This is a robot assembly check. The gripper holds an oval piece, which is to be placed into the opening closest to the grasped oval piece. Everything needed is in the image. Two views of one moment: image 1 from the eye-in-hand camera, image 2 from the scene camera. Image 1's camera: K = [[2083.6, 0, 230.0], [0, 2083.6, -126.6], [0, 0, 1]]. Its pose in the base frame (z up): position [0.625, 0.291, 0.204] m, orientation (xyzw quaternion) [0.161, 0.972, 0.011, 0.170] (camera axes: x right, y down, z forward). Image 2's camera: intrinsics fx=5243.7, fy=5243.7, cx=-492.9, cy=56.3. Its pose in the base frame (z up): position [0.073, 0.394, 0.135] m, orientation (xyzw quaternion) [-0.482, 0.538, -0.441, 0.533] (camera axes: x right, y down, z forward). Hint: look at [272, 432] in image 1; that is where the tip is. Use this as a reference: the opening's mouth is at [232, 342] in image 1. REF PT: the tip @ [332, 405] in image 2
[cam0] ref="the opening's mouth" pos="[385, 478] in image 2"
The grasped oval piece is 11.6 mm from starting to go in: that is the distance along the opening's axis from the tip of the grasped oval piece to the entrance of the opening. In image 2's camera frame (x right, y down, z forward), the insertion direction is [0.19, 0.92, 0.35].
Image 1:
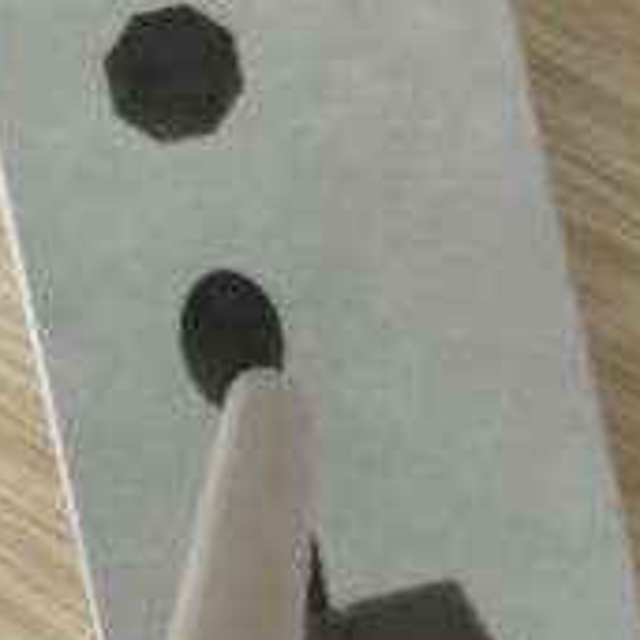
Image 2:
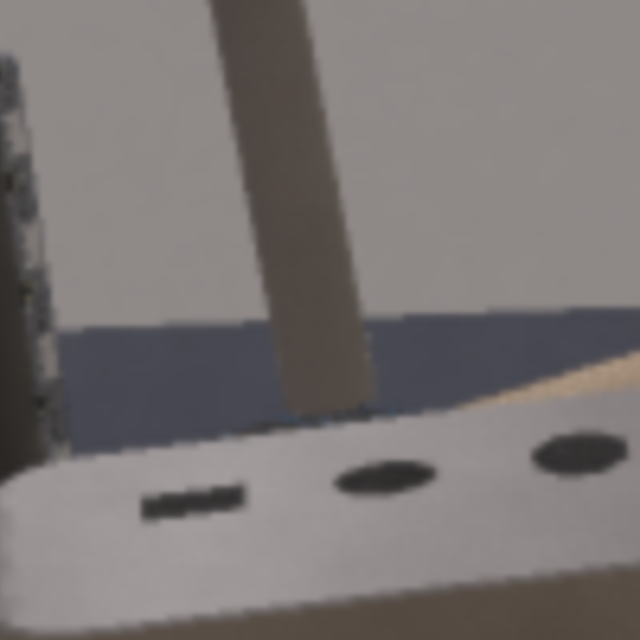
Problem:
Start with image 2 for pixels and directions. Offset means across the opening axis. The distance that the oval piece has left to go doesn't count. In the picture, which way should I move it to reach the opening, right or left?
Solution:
right

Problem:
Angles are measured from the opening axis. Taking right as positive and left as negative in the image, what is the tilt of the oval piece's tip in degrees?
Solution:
2°

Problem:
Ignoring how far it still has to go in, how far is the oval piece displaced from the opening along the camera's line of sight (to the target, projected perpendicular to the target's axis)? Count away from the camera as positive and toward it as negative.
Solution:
-2.3 mm

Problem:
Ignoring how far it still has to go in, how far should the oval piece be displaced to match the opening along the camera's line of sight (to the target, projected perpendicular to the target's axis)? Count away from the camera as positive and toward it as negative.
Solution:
+2.3 mm

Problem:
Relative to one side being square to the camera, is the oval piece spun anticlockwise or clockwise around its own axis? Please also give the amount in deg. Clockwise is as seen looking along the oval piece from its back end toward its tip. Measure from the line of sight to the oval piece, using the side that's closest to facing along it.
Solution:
Can't tell exactly from this view: somewhere between 13 deg clockwise and 20 deg anticlockwise. A closer look or another angle would help.

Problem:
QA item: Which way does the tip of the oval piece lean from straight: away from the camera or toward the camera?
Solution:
The tip leans 4° toward the camera.

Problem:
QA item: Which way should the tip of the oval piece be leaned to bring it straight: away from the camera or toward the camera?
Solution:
The tip should be leaned 4° away from the camera.
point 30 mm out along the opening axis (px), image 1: [224, 444]
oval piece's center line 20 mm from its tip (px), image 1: [256, 528]
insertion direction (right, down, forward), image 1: [0.02, -0.01, 1.00]
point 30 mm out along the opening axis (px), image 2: [352, 249]
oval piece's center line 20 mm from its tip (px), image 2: [303, 248]
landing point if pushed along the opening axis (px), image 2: [345, 492]
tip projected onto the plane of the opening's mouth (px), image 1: [271, 393]
